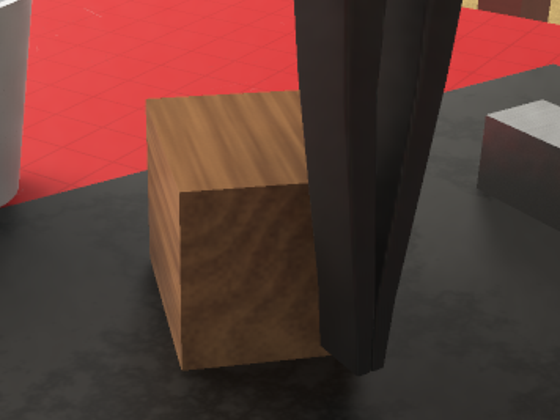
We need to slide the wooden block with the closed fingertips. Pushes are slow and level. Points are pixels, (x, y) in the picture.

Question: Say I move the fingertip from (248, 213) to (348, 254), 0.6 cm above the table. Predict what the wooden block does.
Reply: It slides, and turns clockwise by about 40° (seen from above).
